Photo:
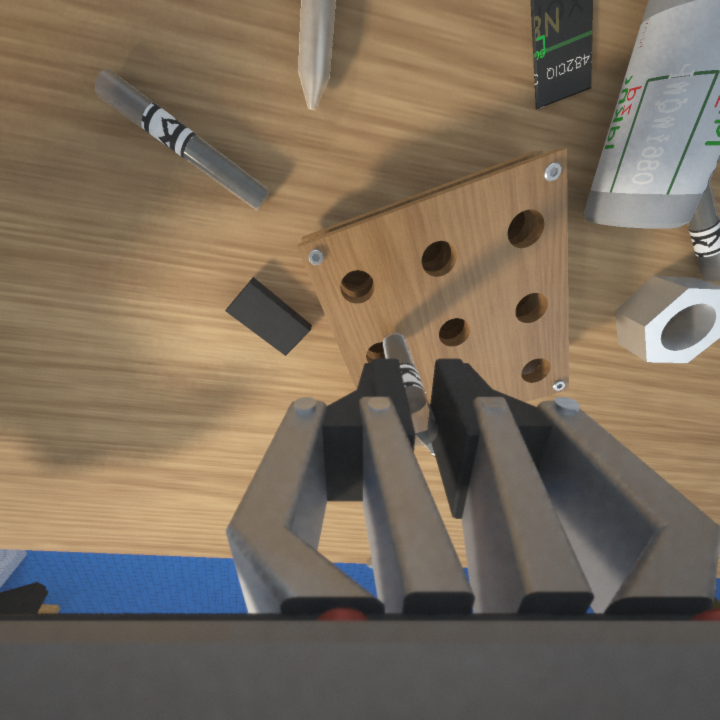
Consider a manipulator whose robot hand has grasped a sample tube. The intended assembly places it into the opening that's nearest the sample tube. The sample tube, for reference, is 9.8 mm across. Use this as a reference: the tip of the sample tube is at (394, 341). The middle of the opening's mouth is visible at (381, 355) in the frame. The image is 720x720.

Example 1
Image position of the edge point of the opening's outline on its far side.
(384, 368)
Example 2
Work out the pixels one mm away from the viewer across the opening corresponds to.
1.9
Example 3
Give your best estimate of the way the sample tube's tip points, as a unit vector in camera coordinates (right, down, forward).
[-0.02, -0.43, 0.90]
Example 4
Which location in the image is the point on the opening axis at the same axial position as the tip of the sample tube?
(382, 359)
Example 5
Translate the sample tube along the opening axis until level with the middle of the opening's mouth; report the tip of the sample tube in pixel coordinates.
(392, 338)
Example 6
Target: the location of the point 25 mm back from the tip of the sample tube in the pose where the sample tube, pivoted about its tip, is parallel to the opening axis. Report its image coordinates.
(403, 373)
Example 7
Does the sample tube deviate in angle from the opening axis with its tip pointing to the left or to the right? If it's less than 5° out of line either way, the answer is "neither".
neither
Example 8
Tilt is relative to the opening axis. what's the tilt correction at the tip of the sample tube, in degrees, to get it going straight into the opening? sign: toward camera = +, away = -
+5°
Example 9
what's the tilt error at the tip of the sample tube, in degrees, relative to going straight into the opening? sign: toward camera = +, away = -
-5°
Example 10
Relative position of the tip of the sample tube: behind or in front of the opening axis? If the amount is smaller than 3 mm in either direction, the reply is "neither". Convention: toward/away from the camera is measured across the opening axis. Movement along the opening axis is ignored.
in front
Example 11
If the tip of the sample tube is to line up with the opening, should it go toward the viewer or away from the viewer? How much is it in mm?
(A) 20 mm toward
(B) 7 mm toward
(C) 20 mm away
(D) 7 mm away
D
